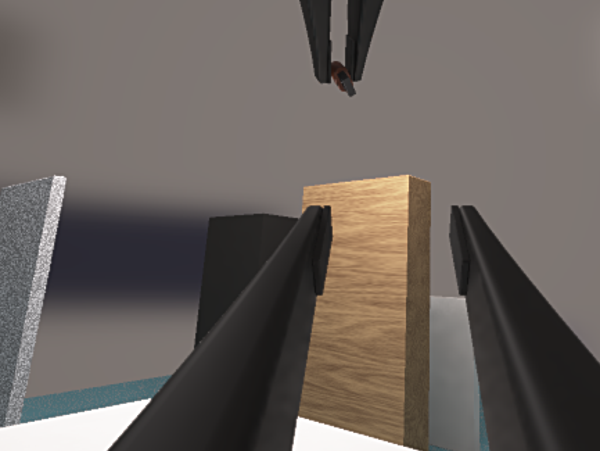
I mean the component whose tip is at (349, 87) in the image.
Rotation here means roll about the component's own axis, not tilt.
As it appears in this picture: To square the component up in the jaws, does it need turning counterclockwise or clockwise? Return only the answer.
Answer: Clockwise
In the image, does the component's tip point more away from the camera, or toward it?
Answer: Toward
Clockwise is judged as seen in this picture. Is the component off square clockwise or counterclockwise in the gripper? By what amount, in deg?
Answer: 26 deg counterclockwise
